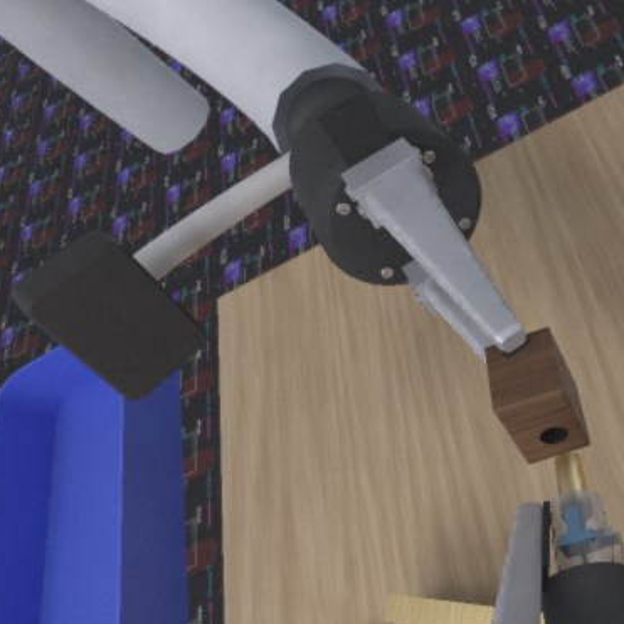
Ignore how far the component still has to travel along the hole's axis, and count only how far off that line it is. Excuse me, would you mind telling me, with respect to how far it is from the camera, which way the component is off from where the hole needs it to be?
Too near the camera
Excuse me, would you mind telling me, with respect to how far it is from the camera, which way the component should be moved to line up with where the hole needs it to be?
Farther from the camera
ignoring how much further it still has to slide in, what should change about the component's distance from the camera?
make it farther
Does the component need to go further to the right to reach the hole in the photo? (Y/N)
N
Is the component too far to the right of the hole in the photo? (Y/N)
Y
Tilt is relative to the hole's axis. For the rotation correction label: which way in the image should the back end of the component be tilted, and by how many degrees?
Right, 2°
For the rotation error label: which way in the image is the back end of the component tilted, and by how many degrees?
Left, 2°
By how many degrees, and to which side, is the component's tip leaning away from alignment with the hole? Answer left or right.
2 degrees, right
